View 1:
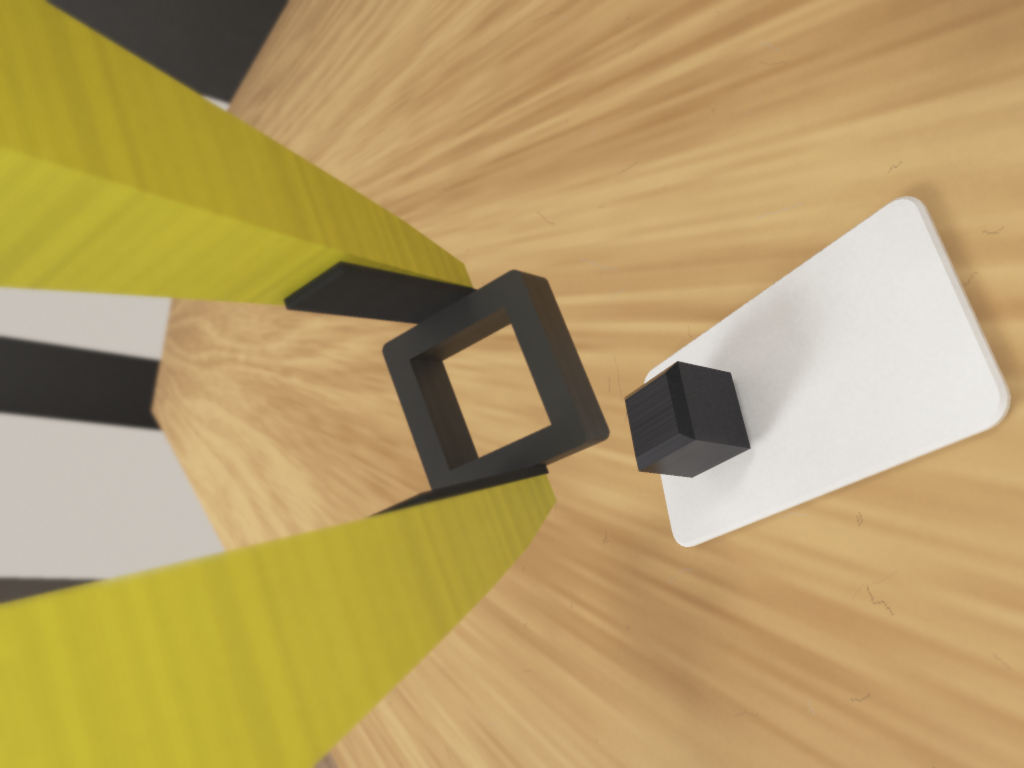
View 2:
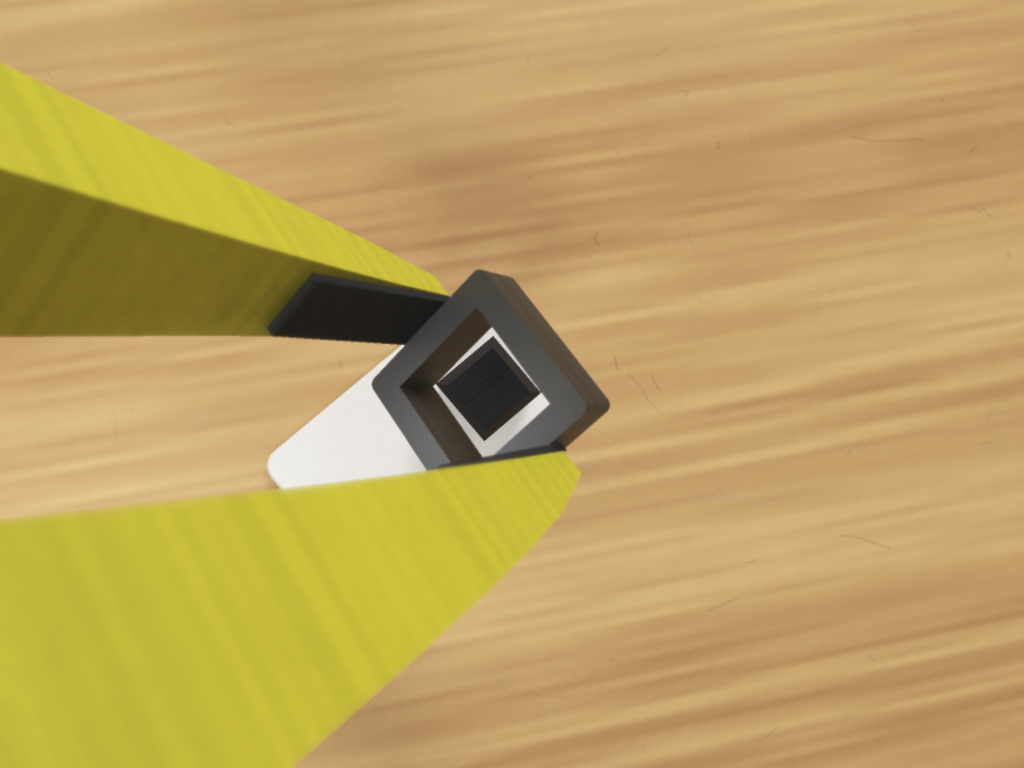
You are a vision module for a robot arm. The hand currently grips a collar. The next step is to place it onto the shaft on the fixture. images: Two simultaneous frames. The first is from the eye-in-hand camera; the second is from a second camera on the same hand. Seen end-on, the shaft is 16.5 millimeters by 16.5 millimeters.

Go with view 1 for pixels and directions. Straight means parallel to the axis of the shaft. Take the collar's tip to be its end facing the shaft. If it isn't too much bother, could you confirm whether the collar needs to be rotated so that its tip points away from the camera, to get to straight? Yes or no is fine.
No
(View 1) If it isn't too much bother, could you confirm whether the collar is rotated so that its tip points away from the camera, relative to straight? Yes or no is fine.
Yes
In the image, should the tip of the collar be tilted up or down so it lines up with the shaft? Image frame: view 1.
down
